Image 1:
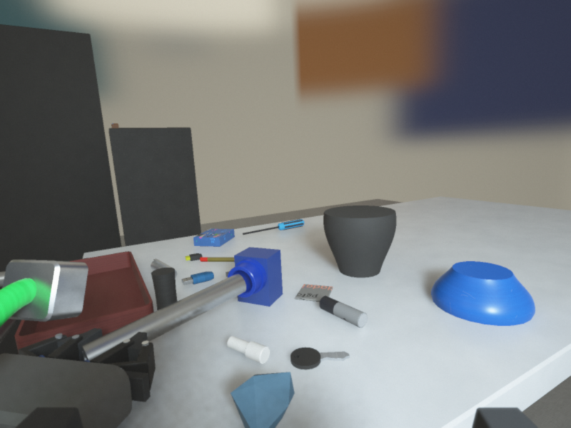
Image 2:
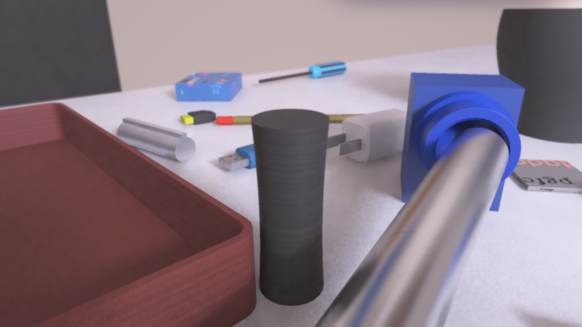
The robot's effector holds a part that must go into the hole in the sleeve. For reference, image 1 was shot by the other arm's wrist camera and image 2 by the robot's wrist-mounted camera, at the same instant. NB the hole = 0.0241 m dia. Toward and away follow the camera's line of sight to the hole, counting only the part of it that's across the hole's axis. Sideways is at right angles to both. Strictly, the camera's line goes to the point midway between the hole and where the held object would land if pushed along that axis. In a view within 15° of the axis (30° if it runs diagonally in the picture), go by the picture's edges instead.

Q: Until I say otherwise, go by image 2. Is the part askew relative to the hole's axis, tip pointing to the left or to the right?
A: Right
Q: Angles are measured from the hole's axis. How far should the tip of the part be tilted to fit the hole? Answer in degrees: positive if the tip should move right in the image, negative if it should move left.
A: -20.4°
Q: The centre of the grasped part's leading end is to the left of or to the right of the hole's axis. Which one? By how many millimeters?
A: 2 mm right
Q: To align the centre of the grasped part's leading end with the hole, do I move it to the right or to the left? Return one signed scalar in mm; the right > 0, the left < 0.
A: -2
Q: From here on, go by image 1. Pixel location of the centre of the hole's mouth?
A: (240, 282)
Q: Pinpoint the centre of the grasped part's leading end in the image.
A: (240, 283)
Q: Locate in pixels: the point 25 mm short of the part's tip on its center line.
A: (219, 293)
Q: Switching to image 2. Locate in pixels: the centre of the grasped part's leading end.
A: (477, 153)
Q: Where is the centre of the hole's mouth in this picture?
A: (470, 152)
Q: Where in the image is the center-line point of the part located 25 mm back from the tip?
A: (460, 184)
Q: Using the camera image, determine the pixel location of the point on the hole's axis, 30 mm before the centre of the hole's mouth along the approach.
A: (489, 186)
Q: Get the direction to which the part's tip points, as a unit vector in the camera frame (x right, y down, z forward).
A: [0.56, -0.40, 0.73]
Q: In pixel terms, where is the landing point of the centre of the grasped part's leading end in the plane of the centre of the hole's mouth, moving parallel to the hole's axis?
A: (475, 150)
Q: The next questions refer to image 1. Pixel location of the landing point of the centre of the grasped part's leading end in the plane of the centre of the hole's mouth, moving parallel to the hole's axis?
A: (242, 281)
